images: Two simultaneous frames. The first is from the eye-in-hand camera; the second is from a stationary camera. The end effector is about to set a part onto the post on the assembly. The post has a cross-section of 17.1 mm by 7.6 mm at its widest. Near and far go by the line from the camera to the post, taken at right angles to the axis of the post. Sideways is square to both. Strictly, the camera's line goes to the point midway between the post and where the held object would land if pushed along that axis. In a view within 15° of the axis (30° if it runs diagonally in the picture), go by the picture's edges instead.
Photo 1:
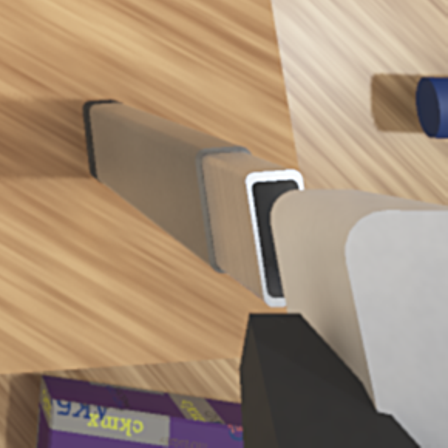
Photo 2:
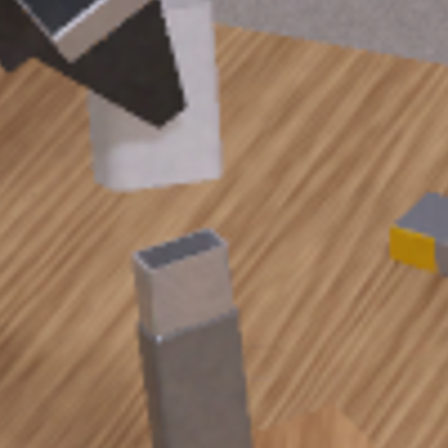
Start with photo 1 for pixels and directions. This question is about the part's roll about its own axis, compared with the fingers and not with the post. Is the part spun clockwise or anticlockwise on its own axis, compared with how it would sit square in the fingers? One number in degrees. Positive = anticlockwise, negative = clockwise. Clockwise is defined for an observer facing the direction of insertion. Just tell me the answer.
1

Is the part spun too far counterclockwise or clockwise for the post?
Clockwise

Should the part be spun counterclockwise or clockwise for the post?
Counterclockwise

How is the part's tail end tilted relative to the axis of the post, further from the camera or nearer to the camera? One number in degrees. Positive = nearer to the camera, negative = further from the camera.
19
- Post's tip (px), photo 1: (283, 237)
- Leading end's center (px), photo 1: (347, 296)
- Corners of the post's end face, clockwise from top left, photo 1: (245, 173), (300, 170), (322, 303), (265, 307)
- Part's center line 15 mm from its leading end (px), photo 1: (391, 325)
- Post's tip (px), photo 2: (179, 249)
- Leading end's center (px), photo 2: (158, 178)
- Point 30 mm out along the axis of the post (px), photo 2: (162, 111)
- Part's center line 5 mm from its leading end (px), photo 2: (156, 152)
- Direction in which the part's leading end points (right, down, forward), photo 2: [-0.01, 0.93, 0.37]
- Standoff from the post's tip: 15.6 mm
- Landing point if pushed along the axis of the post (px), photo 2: (167, 249)
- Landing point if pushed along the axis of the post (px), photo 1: (276, 253)
